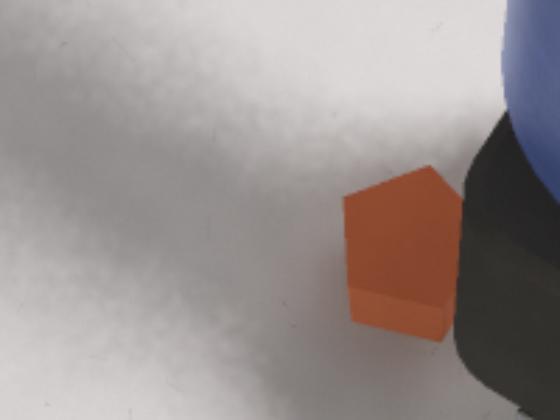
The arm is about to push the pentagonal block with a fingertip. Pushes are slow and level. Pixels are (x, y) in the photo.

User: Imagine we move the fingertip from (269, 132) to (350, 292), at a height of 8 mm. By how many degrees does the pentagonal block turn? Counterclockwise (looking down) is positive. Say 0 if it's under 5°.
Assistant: 45
